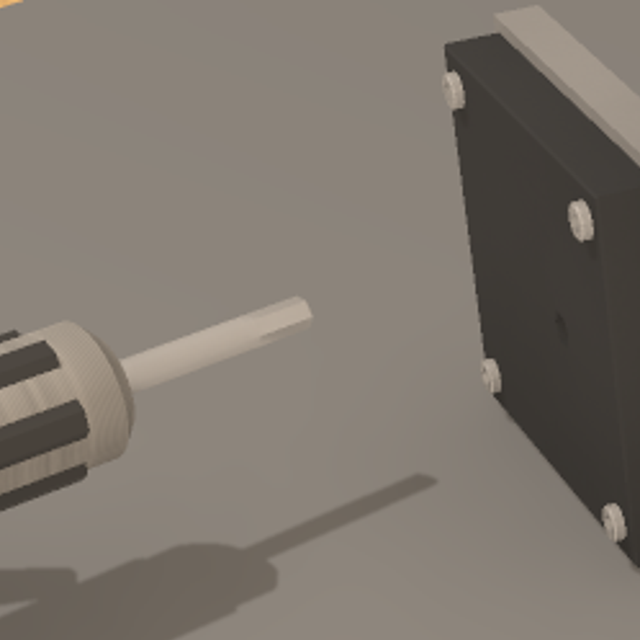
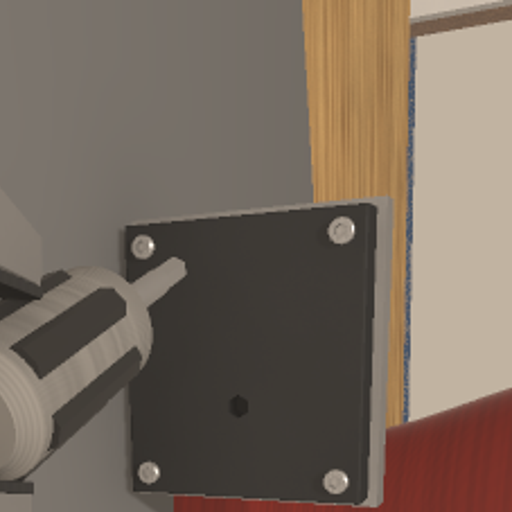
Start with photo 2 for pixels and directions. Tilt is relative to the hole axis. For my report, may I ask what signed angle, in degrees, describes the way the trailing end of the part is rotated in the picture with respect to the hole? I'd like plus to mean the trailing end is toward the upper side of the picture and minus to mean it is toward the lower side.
-17°
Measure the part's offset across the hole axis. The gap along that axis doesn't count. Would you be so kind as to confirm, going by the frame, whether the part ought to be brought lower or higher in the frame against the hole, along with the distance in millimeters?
Lower, 31.4 mm
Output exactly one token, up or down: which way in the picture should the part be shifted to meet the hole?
down
